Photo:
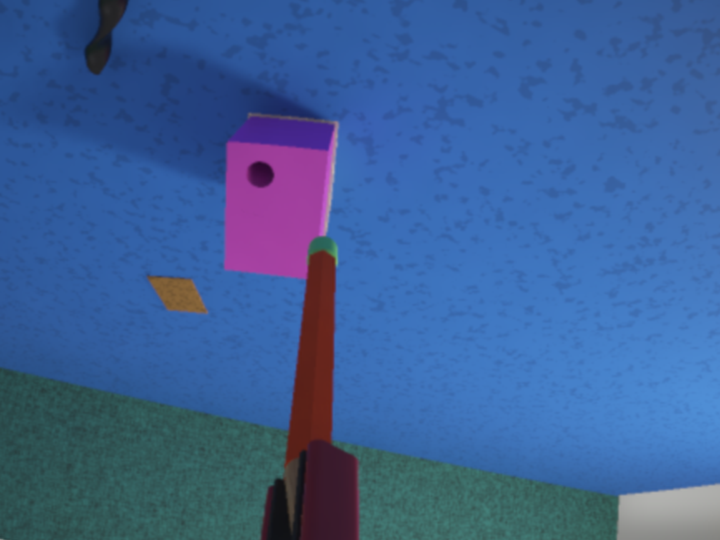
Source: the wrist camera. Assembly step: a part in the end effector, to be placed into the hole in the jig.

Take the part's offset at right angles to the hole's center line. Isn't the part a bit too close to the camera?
No
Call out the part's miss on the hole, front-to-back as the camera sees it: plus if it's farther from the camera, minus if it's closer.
+6 mm
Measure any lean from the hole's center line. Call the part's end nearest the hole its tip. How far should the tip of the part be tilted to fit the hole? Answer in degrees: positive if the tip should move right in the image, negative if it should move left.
+2°
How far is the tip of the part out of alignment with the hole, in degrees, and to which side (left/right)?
2 degrees, left
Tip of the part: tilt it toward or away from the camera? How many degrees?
Toward, 3°
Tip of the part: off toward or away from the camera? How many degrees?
Away, 3°
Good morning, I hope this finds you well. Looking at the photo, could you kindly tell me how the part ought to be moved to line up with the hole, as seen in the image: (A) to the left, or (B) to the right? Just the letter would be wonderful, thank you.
A
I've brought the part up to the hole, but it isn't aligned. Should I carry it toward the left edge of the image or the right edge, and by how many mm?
The left edge, 27 mm
